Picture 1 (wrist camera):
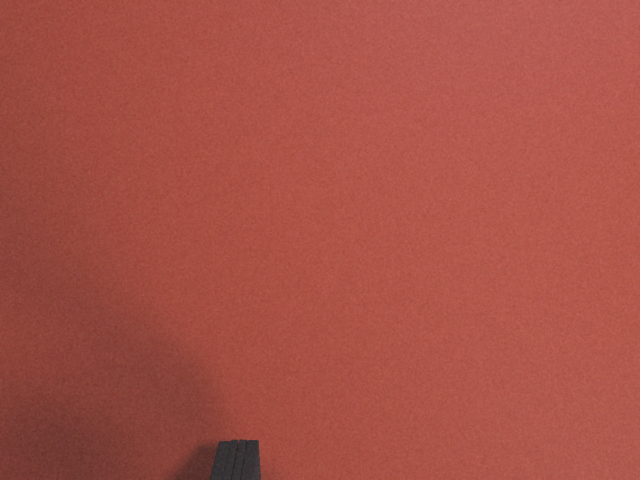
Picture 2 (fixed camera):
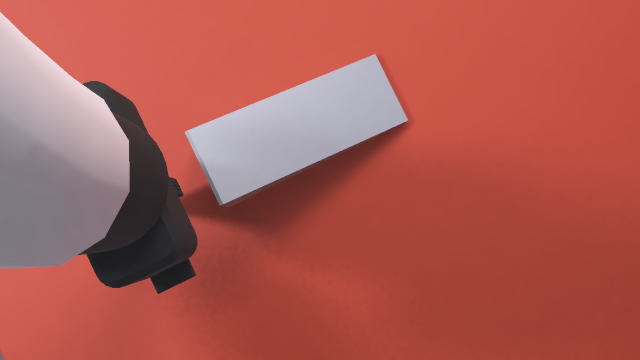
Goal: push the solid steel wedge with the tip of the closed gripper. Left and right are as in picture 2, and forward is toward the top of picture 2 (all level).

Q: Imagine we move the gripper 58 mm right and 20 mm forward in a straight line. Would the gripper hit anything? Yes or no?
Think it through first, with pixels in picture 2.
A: Path of the gripper's tip: (165, 194) to (267, 159)
Height above the table: 12 mm to 12 mm
After 19 mm, a finger hits the solid steel wedge at (200, 164).
Answer: Yes
